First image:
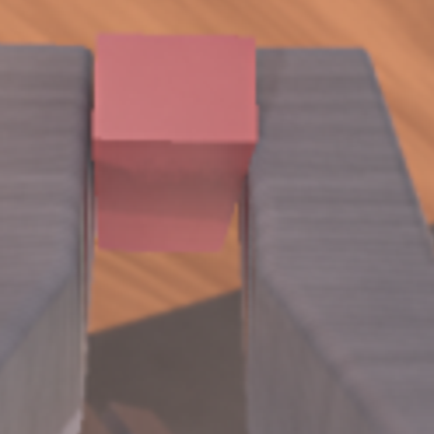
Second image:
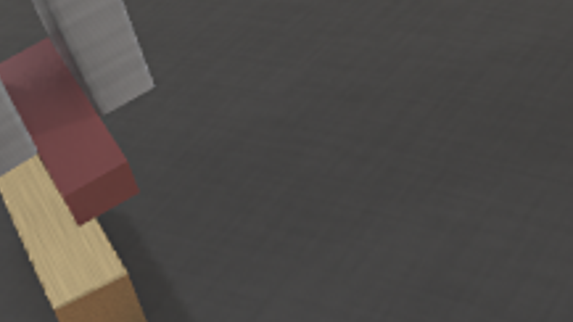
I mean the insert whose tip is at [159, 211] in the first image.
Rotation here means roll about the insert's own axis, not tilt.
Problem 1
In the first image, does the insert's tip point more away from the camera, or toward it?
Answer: Away
